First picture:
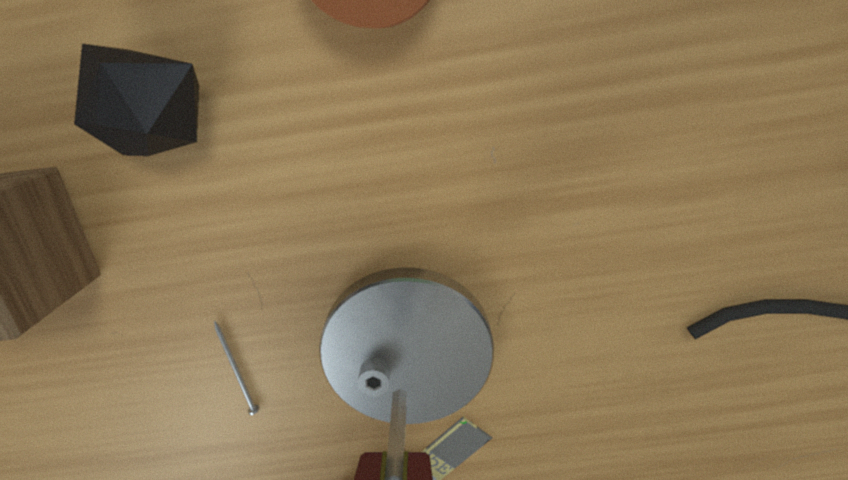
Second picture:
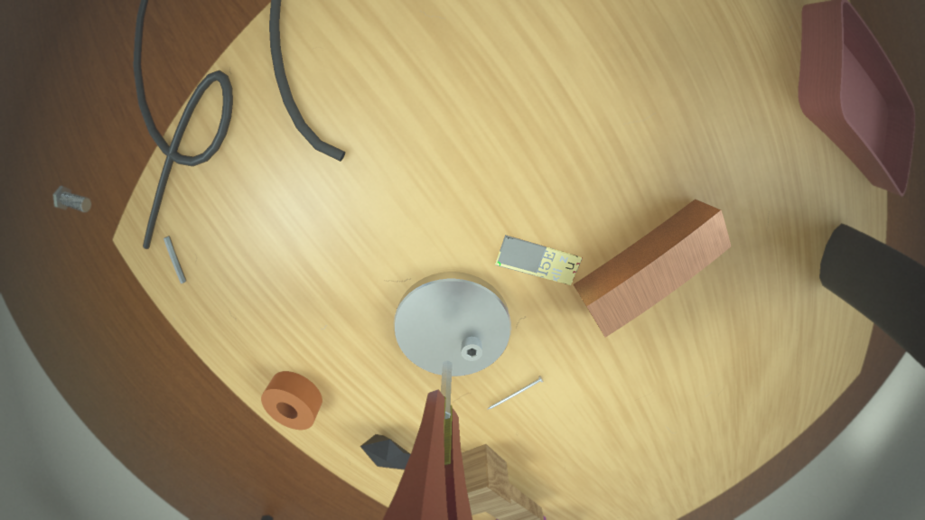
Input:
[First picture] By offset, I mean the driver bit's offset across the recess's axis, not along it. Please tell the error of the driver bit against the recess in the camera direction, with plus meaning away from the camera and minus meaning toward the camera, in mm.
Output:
-10 mm

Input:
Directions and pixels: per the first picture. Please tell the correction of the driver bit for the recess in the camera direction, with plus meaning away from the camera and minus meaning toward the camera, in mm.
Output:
+10 mm

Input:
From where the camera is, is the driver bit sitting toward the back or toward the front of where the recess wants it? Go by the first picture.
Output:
front

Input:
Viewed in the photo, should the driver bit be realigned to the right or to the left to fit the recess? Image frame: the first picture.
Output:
Left

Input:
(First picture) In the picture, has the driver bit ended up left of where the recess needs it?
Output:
No
